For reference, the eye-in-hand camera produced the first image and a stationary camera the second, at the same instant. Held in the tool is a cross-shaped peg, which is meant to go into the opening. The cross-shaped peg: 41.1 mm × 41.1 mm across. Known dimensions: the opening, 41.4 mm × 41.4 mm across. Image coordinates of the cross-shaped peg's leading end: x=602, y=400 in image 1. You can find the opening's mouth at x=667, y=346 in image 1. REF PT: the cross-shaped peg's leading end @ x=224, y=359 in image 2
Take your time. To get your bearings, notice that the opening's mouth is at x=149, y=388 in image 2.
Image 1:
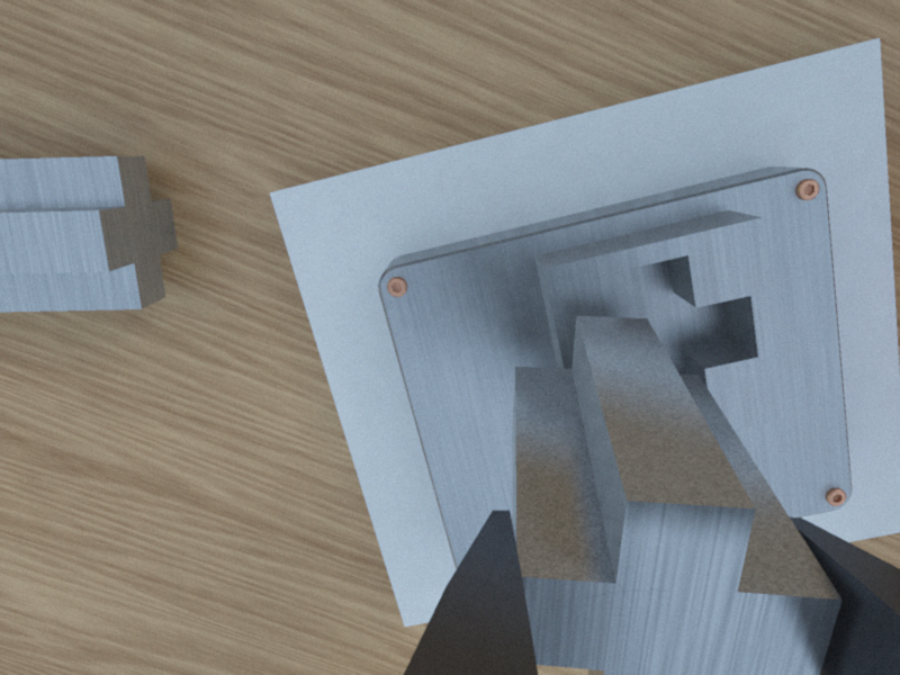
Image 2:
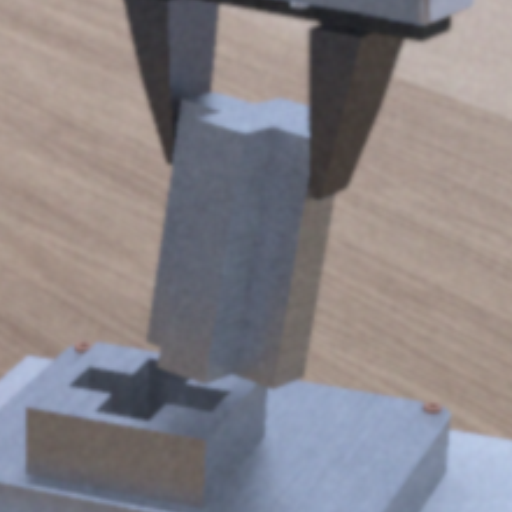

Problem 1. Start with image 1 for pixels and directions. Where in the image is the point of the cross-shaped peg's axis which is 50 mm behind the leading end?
x=642, y=542
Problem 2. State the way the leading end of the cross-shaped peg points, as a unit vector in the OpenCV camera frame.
[0.09, -0.36, 0.93]
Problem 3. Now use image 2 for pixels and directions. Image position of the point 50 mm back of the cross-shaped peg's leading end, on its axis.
x=252, y=182
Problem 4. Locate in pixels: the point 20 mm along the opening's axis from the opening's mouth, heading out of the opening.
x=151, y=320
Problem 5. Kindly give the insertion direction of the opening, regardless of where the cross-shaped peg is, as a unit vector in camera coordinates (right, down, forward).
[0.00, 0.94, 0.35]
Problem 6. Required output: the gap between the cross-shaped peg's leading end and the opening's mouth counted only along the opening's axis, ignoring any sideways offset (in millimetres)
9 mm
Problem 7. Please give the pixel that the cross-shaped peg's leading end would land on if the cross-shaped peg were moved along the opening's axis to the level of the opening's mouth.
x=222, y=392
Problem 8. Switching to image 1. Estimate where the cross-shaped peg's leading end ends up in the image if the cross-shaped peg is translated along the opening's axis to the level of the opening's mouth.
x=594, y=386
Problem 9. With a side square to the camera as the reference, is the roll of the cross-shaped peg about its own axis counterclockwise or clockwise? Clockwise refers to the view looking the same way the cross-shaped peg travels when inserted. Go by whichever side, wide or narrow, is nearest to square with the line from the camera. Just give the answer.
clockwise
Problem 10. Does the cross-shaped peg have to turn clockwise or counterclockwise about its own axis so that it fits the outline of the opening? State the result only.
counterclockwise
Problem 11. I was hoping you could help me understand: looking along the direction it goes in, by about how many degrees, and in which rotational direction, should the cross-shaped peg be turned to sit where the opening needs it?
15° counterclockwise
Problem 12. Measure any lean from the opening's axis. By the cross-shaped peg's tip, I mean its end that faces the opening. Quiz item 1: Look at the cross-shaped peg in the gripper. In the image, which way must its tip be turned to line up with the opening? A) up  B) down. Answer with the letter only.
B
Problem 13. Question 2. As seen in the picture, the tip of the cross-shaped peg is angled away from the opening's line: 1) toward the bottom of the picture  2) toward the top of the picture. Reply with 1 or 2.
2
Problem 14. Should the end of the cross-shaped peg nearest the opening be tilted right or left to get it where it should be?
left
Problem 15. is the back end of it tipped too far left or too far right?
left
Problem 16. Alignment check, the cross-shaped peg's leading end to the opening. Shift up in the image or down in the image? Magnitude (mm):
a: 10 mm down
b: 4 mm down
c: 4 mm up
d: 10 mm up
d
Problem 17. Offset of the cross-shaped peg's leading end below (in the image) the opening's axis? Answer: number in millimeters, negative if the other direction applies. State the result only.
10
